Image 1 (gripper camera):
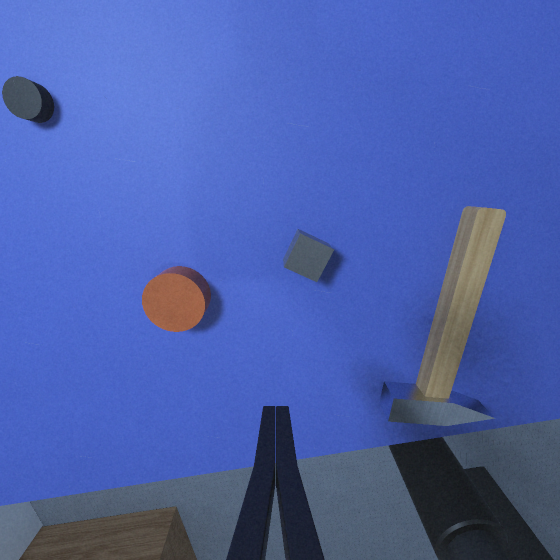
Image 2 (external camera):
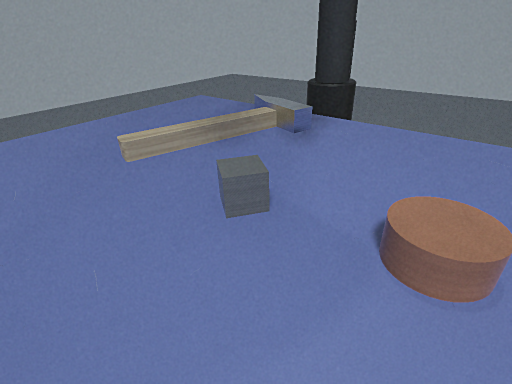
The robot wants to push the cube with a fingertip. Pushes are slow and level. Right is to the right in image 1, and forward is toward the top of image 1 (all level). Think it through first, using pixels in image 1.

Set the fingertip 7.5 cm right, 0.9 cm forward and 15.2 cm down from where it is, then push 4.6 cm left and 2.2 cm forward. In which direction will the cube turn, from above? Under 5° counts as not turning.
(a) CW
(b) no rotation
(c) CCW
Center of mass: (307, 254)
Path: (357, 289) to (308, 267)
Looking along the push, its line passes 1.0 cm left of the center of mass.
Pushing on the left turns it clockwise.
Answer: a
